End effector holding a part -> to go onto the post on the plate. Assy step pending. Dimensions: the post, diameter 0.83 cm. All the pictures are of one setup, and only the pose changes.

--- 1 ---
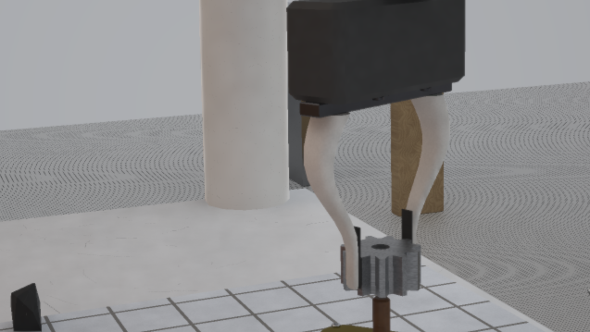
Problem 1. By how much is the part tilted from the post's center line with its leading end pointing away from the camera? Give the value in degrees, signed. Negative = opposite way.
0.0

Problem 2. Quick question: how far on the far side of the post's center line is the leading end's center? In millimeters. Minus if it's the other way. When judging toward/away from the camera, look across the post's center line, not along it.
0.1
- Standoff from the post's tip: 6.3 mm

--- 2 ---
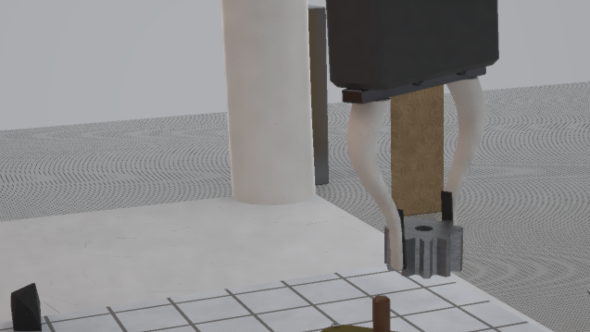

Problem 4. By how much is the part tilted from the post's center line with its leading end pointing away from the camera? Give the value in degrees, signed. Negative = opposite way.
2.6

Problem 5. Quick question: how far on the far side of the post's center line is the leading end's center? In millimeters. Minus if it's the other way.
16.8
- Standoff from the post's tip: 10.9 mm

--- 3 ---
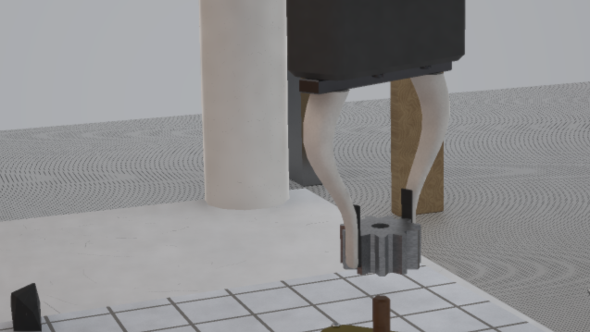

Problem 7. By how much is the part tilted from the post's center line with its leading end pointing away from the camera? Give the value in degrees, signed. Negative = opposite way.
-0.1

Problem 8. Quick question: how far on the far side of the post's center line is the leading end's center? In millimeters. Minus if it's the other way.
0.0
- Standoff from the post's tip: 16.4 mm

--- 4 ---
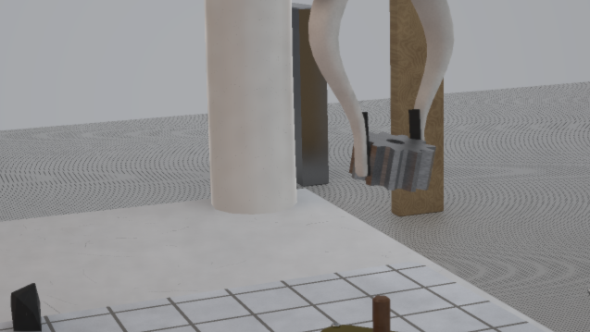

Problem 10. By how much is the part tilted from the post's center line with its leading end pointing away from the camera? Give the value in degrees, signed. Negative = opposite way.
0.9

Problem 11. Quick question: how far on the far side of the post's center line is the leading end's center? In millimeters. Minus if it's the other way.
1.3
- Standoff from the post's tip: 56.2 mm

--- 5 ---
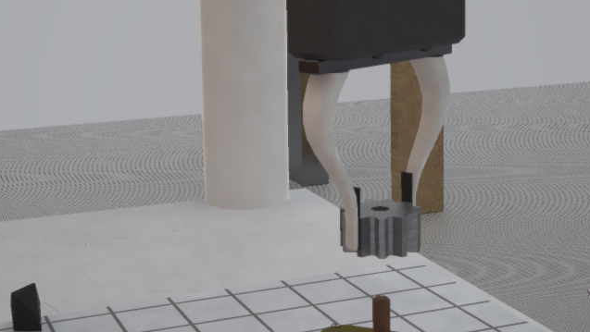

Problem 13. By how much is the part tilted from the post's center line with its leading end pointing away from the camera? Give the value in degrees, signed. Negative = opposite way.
0.0

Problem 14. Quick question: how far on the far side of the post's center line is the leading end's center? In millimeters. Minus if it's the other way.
0.0
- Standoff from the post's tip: 24.6 mm

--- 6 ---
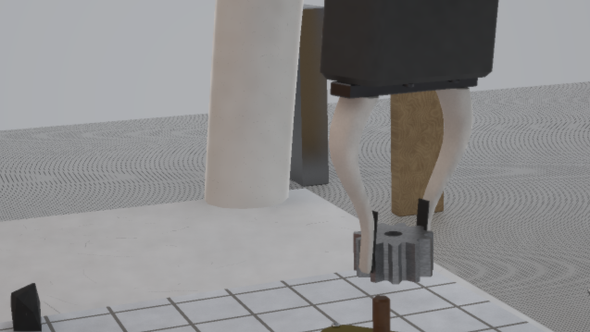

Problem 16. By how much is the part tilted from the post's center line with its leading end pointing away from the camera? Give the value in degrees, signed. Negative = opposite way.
0.8

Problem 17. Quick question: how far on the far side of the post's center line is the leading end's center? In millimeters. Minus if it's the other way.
5.6
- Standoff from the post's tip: 11.2 mm
